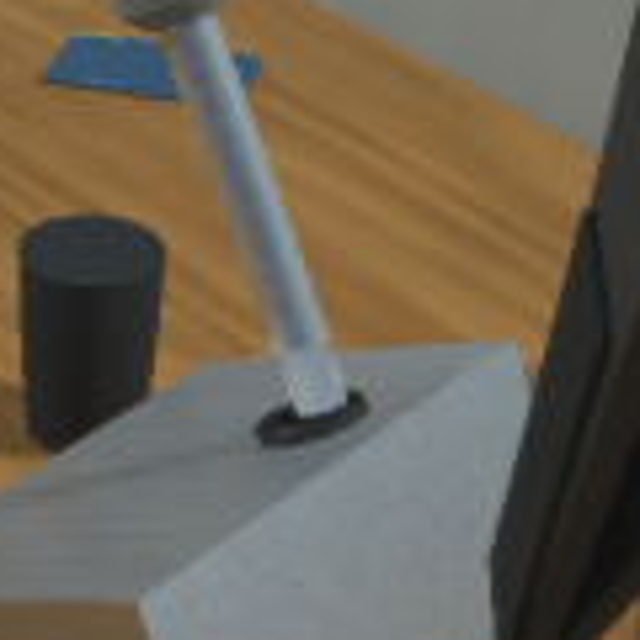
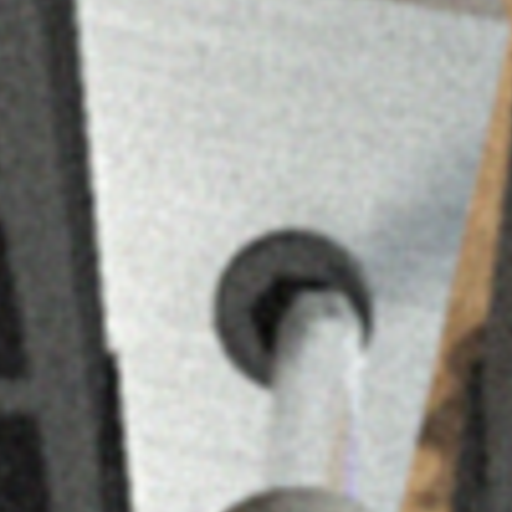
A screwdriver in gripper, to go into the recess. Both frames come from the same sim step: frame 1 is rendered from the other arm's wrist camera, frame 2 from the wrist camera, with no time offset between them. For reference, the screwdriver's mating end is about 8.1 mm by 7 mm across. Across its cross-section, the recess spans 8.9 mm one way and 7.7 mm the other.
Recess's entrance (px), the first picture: (309, 410)
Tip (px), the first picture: (323, 408)
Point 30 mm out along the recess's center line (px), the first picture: (243, 212)
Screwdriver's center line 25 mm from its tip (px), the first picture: (265, 242)
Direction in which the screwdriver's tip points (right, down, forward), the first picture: [0.33, 0.86, 0.39]
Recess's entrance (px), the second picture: (293, 317)
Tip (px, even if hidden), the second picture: (320, 324)
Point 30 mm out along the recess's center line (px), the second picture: (288, 431)
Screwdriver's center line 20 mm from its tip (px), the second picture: (314, 396)
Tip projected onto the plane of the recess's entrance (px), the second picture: (320, 324)
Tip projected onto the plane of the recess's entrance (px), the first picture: (323, 410)
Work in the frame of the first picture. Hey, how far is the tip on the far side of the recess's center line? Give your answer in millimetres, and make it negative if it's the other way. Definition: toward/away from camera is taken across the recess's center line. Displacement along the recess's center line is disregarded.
-2
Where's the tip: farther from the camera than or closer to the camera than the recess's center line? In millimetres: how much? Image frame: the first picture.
2 mm closer
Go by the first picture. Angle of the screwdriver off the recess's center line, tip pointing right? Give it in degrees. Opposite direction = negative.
+1
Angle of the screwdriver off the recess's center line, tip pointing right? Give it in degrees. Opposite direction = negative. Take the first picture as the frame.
+1
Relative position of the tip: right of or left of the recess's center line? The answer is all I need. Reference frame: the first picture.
Right
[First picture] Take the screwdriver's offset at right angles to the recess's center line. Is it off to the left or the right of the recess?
right
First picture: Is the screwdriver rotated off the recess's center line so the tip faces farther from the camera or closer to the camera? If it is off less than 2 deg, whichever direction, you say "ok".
ok
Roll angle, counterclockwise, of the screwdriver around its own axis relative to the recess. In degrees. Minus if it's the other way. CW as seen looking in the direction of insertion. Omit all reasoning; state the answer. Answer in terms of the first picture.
+9
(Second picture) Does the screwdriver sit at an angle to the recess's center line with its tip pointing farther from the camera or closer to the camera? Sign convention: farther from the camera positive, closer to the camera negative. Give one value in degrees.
0
